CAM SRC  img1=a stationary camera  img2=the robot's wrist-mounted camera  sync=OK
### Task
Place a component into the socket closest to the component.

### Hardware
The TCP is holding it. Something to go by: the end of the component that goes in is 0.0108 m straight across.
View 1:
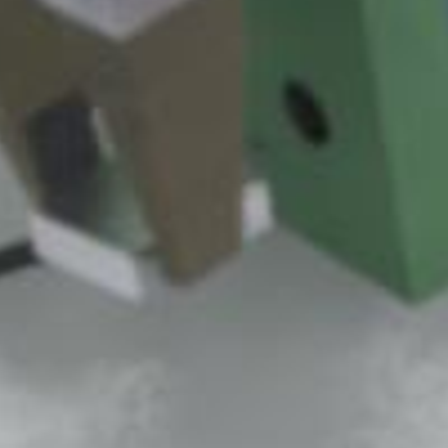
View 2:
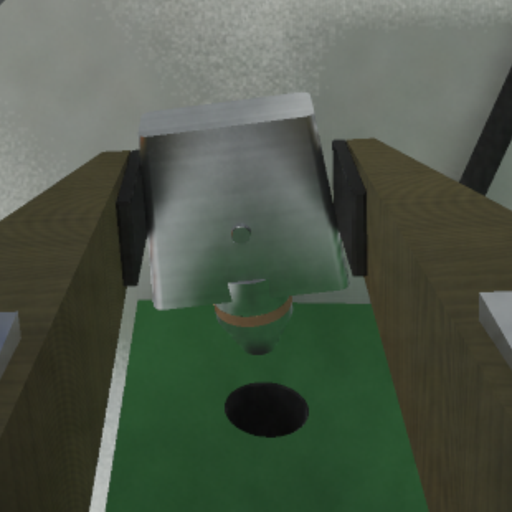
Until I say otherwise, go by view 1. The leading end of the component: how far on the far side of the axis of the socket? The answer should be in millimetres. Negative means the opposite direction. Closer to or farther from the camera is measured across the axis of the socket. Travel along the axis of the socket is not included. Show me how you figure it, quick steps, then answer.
View 1: tip at [257, 149], socket at [305, 113]
View 2: tip at [259, 343], socket at [266, 408]
Let g be the gap along the axis, d the offset away from view 1's camera, and s the offset downward in view 1
s ≈ 1.4 mm
In view 1 it looks 9.2 mm out along the axis: 0.9 g + 0.44 d = 9.2
In view 2 it looks -1.4 mm across the axis (right is positive): 0.75 d - 0.66 s = -1.4
Solving: g = 10.5 mm, d = -0.6 mm
So: -0.6

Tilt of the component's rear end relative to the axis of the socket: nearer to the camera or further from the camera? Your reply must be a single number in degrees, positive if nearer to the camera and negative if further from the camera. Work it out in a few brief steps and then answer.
If it were straight, the component would be seen about 65° from end-on
It's seen about 56° from end-on
Its rear end leans 65 - 56 = 9° nearer to the camera, so its tip points further from the camera
So: 9

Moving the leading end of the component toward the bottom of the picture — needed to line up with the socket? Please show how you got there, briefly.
Tip at [257, 149], socket at [305, 113]
Gap along the axis ≈ 10.6 mm
Pushed straight in, it lands at [311, 120]
Its miss has a component of 8.8 px toward the bottom of the picture
Scale that way ≈ 6.37 px/mm
Offset = 8.8 / 6.37 = 1.4 mm
So: no

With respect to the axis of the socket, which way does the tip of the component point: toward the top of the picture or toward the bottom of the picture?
up

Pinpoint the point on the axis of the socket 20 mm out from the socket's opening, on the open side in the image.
[201, 168]

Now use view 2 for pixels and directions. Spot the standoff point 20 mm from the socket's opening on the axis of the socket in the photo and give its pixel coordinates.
[271, 289]

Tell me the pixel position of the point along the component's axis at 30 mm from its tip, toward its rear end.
[231, 155]

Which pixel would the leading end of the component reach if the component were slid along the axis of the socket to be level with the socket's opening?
[257, 405]
